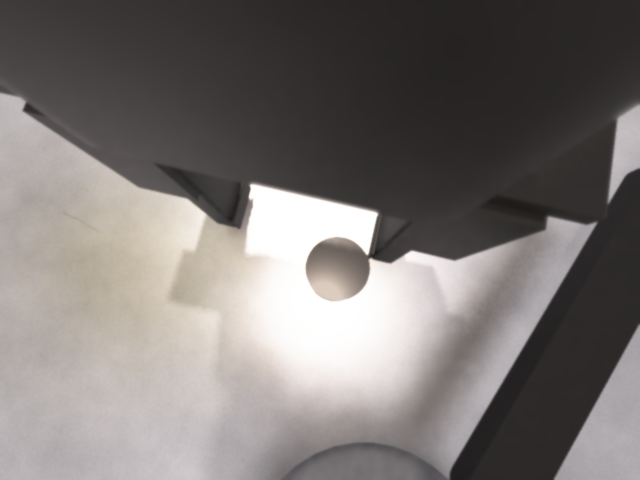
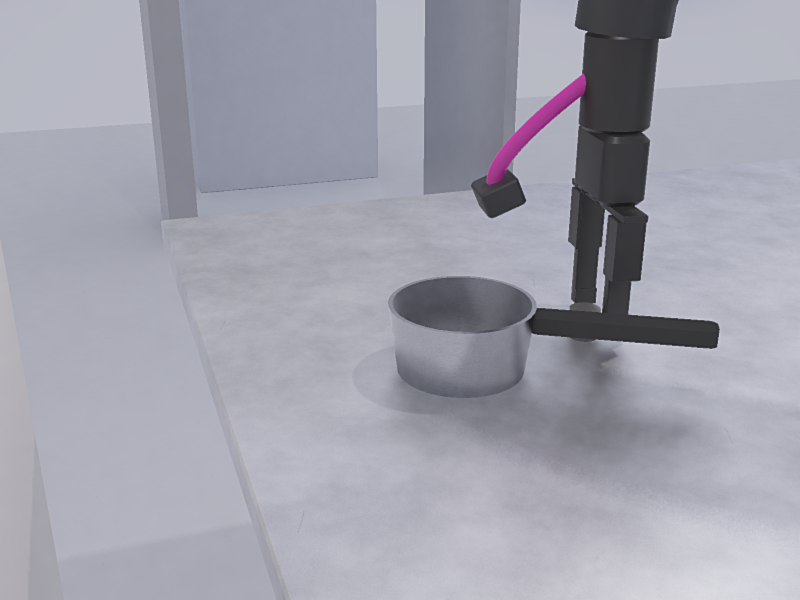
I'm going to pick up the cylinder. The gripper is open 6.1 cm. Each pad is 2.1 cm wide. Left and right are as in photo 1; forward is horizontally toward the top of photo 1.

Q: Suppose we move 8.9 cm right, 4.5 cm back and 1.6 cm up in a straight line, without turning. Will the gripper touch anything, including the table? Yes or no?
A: Yes
